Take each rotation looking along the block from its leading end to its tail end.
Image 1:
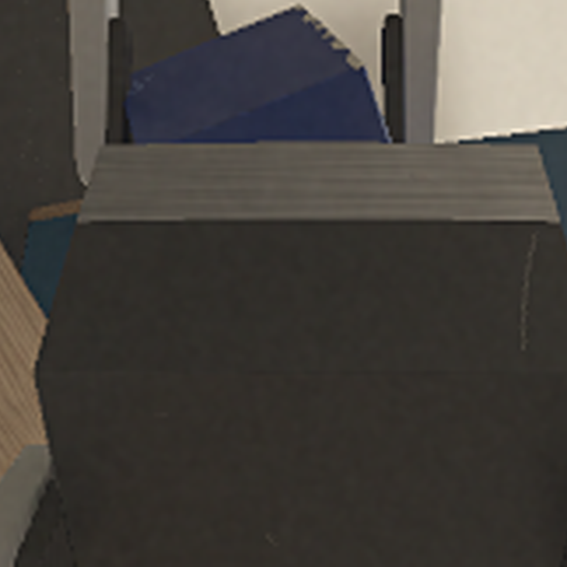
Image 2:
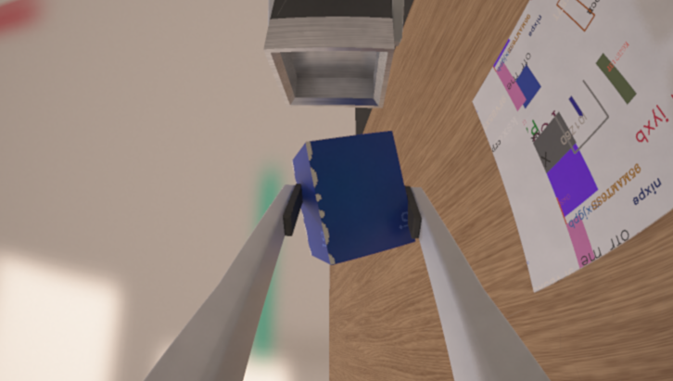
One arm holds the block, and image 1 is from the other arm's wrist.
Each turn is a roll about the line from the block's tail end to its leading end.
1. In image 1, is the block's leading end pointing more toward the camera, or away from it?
toward

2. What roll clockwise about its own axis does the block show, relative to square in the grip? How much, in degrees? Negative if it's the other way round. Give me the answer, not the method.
-19.3

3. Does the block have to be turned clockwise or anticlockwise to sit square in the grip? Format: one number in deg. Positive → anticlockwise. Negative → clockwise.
-19.3
